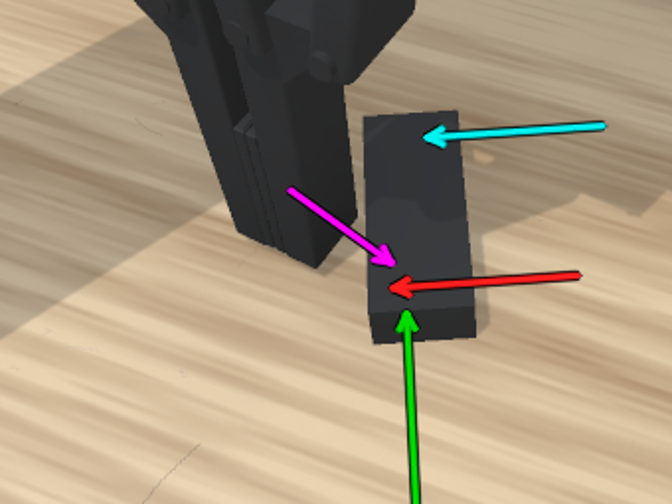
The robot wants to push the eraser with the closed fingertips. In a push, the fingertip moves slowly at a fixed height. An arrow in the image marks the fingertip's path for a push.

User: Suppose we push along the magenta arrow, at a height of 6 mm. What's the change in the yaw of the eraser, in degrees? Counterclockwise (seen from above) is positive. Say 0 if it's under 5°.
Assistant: 11

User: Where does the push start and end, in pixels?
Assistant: From (290, 190) to (391, 262)
